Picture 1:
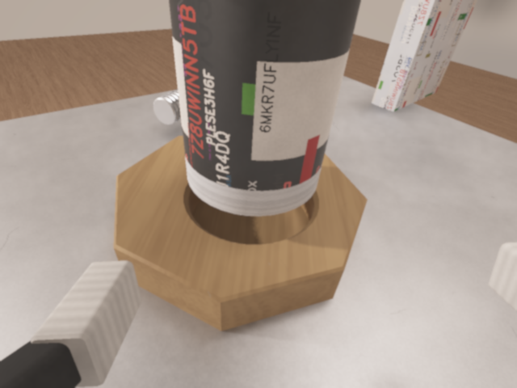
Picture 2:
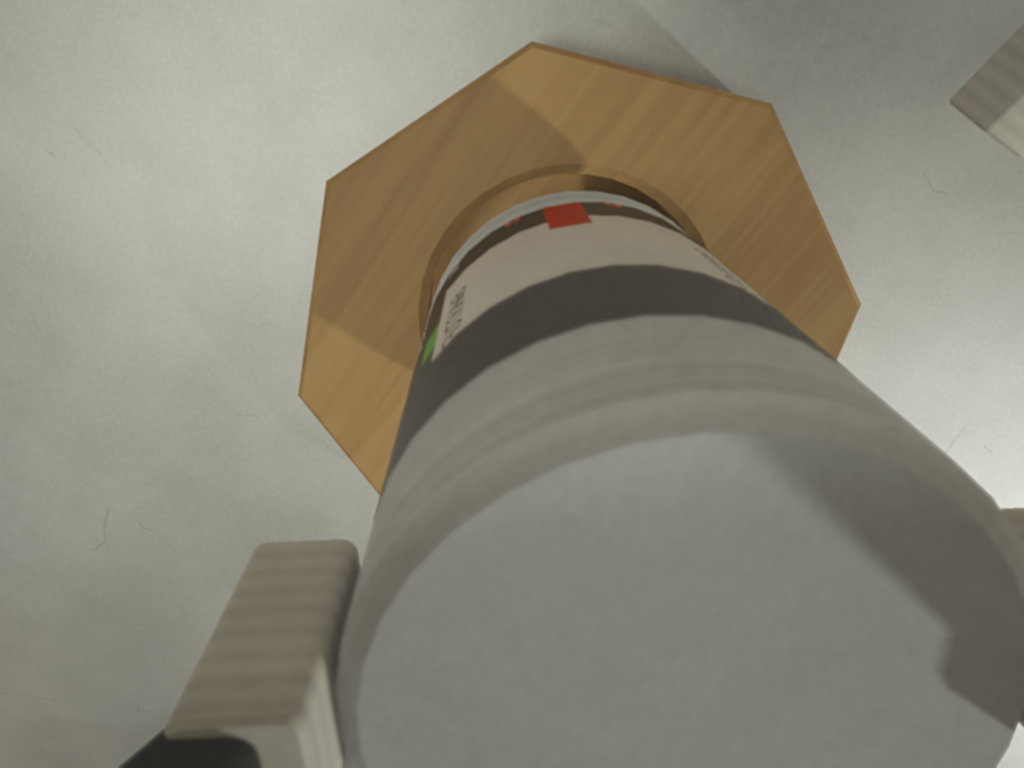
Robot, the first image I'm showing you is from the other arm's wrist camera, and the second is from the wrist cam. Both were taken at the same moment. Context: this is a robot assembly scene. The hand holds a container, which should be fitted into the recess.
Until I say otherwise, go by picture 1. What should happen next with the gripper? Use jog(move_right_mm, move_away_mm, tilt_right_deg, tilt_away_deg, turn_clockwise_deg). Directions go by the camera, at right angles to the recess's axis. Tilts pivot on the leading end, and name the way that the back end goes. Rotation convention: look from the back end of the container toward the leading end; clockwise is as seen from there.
jog(0.2, -0.2, 0, 0, 0)
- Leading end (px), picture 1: (252, 175)
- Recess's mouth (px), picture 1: (252, 193)
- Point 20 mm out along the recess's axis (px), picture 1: (254, 157)
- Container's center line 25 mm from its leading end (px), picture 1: (256, 123)
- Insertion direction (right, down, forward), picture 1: [-0.06, 0.77, 0.63]
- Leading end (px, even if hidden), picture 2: (574, 337)
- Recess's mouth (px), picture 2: (568, 319)
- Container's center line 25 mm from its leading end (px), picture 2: (589, 388)
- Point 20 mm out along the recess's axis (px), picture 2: (579, 353)
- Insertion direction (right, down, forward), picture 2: [-0.02, -0.39, 0.92]
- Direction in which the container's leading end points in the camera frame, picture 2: [-0.02, -0.39, 0.92]
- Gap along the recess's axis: 10 mm
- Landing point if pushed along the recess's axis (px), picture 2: (569, 320)
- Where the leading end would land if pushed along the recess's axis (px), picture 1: (251, 193)
